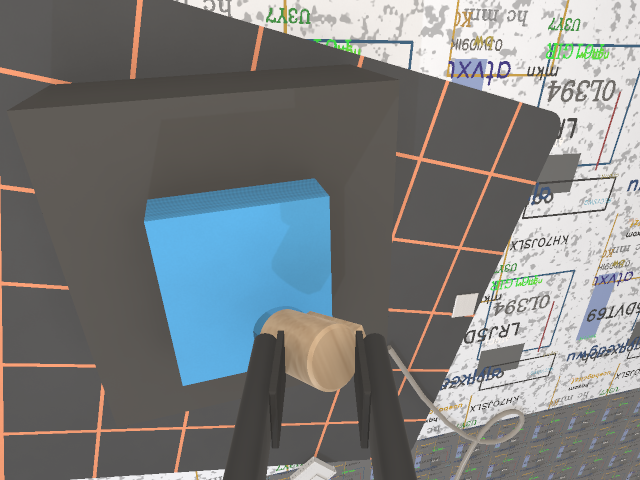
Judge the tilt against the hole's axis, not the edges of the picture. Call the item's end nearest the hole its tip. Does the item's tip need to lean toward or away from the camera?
It needs to lean toward the camera.
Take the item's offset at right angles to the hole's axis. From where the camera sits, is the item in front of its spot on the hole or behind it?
in front
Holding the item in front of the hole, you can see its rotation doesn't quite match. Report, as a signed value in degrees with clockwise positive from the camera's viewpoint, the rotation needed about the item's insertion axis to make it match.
+13 degrees
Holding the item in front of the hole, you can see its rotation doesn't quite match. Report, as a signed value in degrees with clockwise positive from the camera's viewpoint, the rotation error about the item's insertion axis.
-13 degrees
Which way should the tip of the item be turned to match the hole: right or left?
Right
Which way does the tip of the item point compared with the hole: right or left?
Left
